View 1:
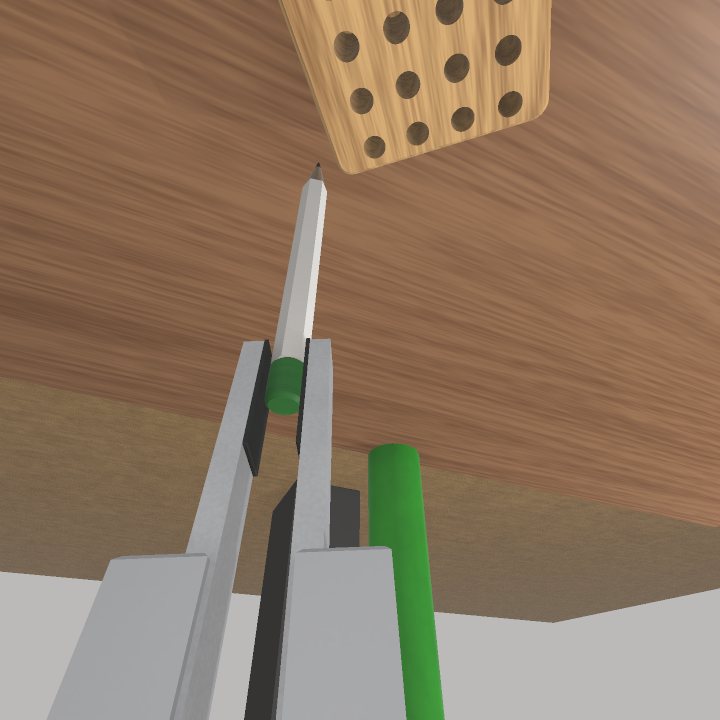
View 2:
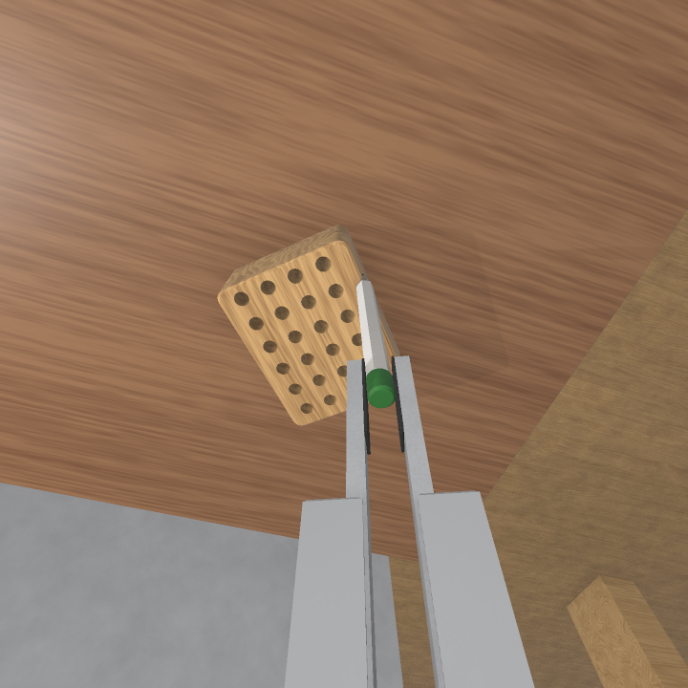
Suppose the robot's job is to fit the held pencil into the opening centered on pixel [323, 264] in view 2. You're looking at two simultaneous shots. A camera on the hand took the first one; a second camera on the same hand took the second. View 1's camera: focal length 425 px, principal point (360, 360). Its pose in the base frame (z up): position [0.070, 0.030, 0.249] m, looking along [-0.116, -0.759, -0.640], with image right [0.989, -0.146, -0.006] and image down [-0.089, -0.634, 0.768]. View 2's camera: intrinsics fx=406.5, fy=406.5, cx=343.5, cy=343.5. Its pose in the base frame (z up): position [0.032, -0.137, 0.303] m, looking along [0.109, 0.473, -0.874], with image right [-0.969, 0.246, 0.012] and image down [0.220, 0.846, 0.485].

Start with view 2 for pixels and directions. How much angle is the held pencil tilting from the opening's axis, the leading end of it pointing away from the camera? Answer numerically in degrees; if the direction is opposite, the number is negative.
0.0
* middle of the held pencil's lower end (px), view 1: (318, 163)
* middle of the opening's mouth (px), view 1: (374, 147)
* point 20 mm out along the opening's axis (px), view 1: (375, 167)
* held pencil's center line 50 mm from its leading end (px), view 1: (309, 229)
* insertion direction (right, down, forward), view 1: [0.01, -0.77, 0.64]
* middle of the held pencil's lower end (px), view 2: (362, 274)
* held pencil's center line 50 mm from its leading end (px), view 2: (368, 308)
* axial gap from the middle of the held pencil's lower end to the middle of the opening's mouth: 21.1 mm
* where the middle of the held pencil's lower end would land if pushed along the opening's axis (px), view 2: (361, 263)
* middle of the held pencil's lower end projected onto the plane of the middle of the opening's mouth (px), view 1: (321, 142)
